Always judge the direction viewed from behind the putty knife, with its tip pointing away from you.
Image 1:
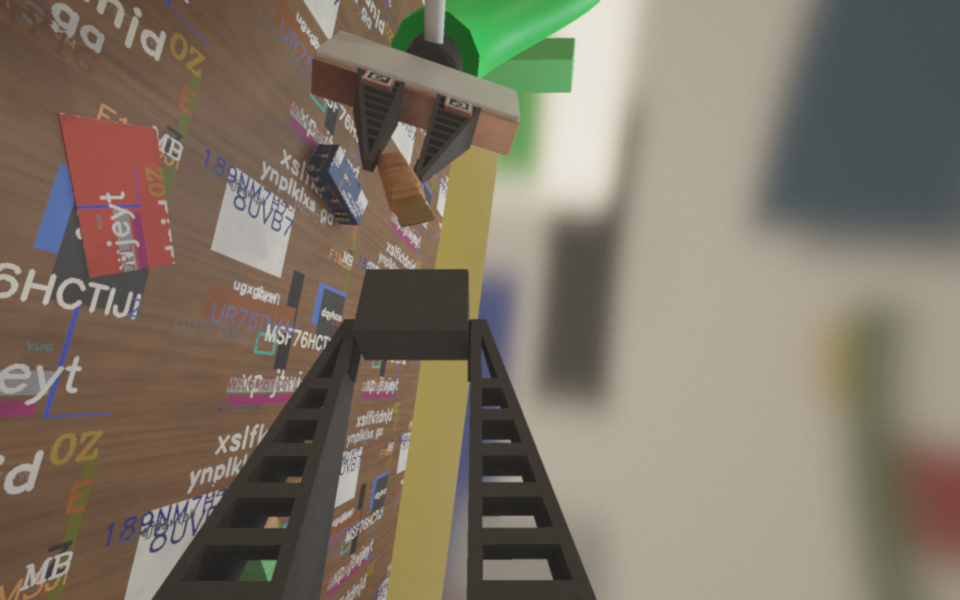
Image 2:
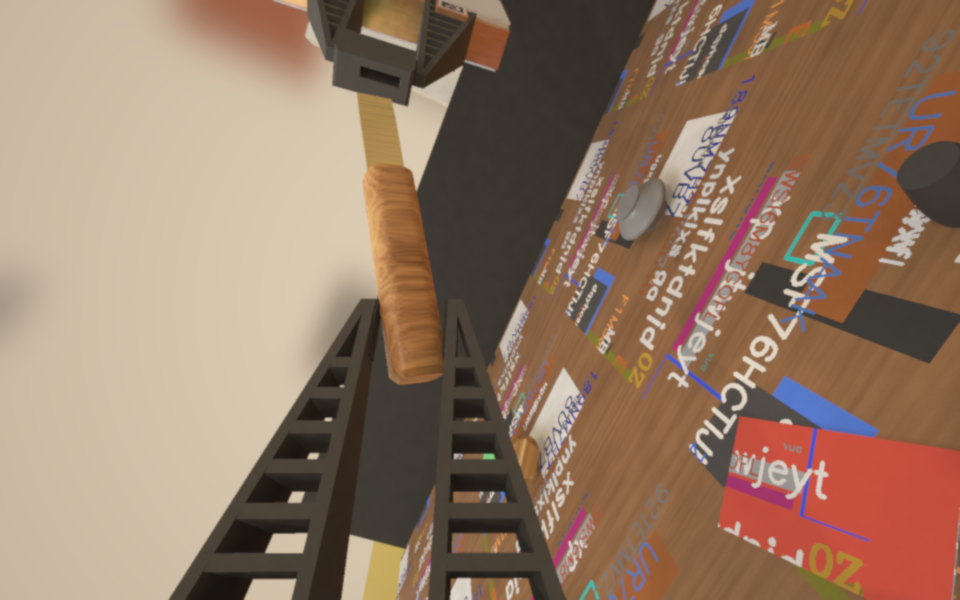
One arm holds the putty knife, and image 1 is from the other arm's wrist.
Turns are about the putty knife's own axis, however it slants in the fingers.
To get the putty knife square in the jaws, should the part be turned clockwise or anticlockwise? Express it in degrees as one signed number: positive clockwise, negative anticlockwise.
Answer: -25
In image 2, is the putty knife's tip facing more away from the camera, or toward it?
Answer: Away
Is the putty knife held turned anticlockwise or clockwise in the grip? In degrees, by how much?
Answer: 25 degrees clockwise
